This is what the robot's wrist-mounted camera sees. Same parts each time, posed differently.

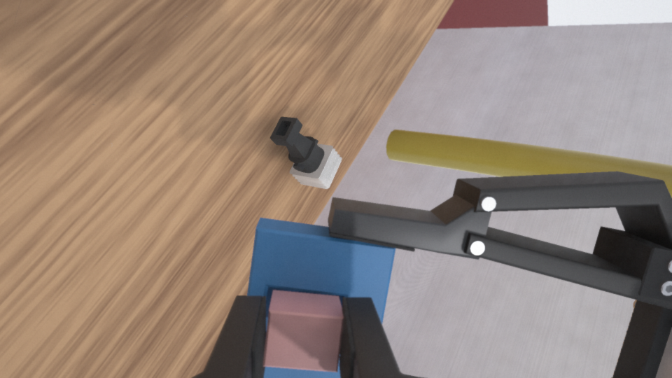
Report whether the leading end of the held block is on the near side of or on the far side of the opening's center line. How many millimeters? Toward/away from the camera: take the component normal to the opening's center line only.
2.1 mm to the near side
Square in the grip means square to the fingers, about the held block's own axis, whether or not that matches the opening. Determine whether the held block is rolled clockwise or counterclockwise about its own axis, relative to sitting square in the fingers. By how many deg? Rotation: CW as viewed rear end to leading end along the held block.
5° clockwise
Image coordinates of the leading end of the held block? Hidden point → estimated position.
(303, 317)
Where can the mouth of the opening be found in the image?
(302, 321)
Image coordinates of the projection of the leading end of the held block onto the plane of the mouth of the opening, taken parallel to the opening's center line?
(303, 315)
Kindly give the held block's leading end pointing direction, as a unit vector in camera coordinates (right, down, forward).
[-0.07, -0.07, 0.99]

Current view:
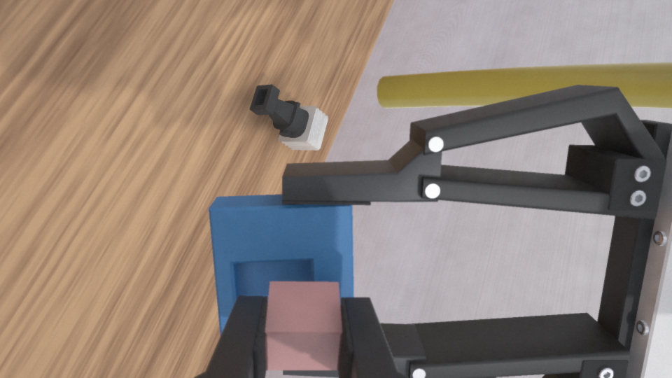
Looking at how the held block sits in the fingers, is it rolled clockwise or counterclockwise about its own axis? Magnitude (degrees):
0°
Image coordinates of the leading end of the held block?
(303, 299)
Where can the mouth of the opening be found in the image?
(273, 291)
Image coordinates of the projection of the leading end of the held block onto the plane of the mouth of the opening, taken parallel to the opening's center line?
(303, 291)
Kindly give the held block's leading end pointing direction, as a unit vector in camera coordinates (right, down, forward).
[-0.05, -0.53, 0.85]

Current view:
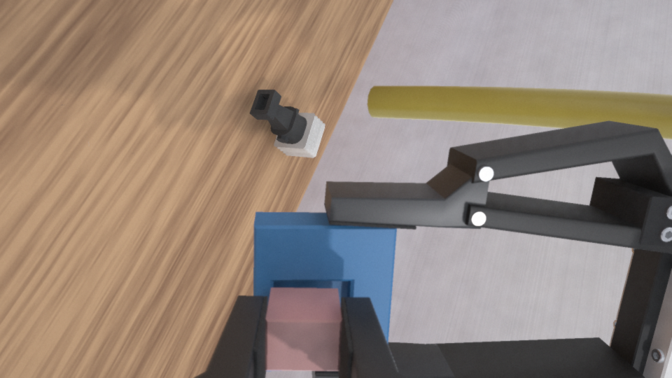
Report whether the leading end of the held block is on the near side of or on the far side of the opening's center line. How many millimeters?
1.3 mm to the near side
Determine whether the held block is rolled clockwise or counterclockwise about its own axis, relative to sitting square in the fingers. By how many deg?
0°
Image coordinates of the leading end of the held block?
(303, 310)
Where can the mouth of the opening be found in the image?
(311, 310)
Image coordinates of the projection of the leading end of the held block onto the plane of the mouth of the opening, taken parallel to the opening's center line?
(303, 308)
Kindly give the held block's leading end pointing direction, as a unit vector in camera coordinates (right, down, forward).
[-0.06, -0.24, 0.97]

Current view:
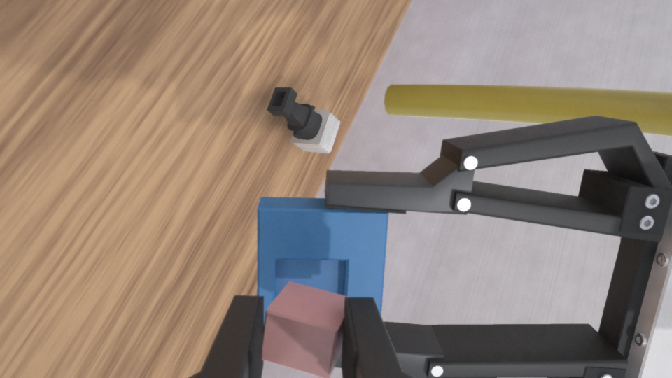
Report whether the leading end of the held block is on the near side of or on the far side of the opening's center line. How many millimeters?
0.2 mm to the far side
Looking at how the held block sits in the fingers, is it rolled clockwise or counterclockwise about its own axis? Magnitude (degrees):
7° clockwise
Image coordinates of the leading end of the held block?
(317, 311)
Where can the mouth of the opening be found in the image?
(310, 287)
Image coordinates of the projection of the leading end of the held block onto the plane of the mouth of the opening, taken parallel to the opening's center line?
(316, 287)
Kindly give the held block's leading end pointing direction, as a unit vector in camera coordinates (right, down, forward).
[0.24, -0.22, 0.95]
